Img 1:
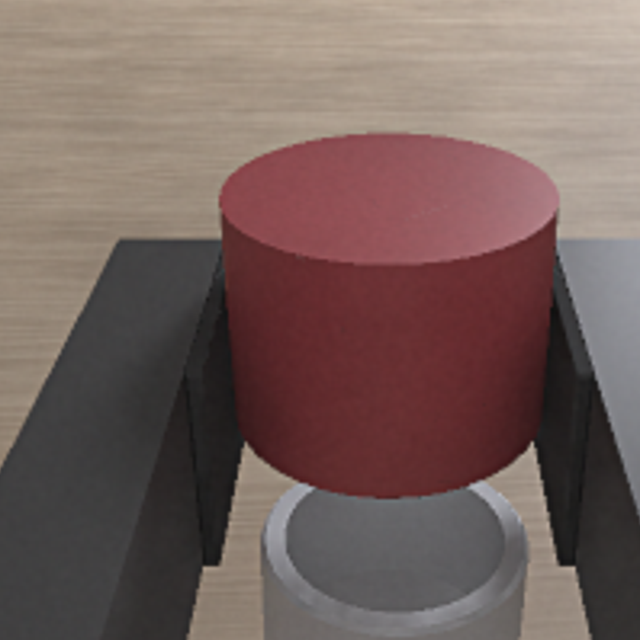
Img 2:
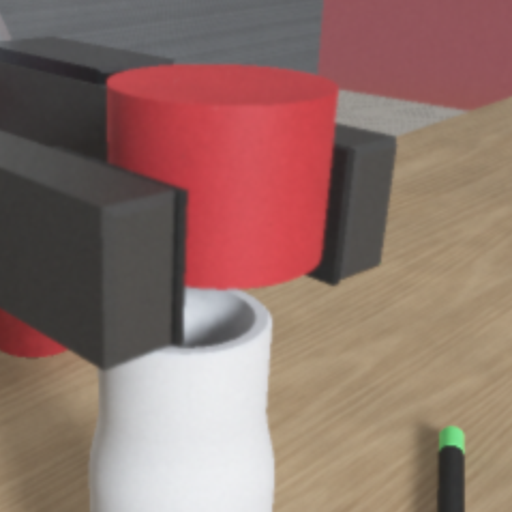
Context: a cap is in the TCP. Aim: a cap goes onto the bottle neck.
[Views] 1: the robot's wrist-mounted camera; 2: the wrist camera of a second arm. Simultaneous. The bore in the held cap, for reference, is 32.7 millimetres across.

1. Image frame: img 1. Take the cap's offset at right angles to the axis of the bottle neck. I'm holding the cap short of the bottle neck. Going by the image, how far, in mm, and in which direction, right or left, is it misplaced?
1.1 mm, left
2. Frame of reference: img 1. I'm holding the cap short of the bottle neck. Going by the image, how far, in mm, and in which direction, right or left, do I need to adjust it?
1.1 mm, right
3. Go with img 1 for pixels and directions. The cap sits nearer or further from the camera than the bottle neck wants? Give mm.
Further, 6.2 mm.
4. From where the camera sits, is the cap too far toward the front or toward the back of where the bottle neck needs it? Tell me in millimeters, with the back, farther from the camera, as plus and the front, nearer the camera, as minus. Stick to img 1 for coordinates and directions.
+6.2 mm
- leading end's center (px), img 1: (389, 404)
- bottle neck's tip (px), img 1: (394, 533)
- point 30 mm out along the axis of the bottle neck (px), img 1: (402, 310)
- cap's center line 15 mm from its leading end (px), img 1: (389, 291)
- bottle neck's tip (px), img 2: (183, 314)
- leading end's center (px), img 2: (214, 249)
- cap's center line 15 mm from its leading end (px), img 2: (218, 160)
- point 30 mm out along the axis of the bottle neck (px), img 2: (186, 148)
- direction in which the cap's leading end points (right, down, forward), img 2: [-0.01, 0.90, 0.44]
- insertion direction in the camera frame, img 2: [0.00, 0.89, 0.46]
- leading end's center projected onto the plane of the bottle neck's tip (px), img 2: (211, 324)
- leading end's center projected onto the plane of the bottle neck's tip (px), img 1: (386, 500)
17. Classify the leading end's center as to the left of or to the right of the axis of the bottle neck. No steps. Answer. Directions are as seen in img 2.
right
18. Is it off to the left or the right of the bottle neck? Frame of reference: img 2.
right
